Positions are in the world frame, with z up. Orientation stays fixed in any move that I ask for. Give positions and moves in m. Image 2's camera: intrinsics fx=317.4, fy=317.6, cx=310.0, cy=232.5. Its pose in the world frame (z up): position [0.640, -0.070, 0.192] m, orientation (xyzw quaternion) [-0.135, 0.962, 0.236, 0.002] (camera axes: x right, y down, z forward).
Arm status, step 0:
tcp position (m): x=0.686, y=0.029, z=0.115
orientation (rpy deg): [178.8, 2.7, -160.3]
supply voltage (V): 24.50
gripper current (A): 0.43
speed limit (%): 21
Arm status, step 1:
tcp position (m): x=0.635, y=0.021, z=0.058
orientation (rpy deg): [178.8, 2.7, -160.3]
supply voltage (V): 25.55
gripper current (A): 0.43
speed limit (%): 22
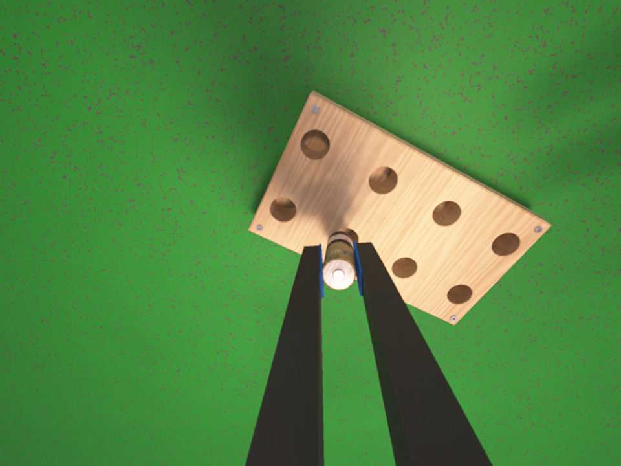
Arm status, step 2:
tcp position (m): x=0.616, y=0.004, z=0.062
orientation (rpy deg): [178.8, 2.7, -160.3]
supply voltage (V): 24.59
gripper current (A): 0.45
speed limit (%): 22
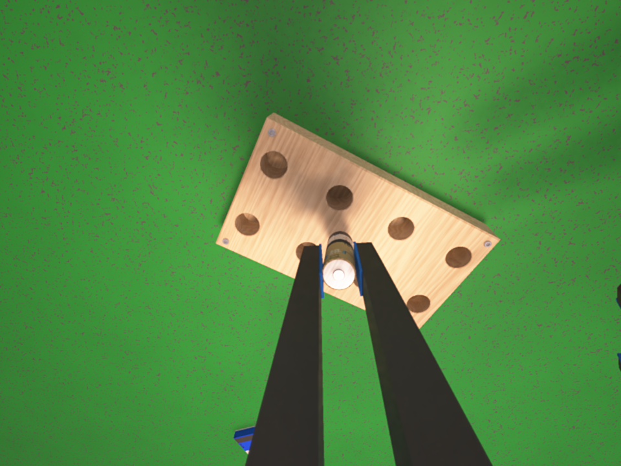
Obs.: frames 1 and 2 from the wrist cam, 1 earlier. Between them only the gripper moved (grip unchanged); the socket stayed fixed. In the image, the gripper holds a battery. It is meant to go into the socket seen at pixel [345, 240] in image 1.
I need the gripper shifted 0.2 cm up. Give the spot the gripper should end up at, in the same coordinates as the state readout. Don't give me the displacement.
x=0.616, y=0.004, z=0.064

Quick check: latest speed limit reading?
22%
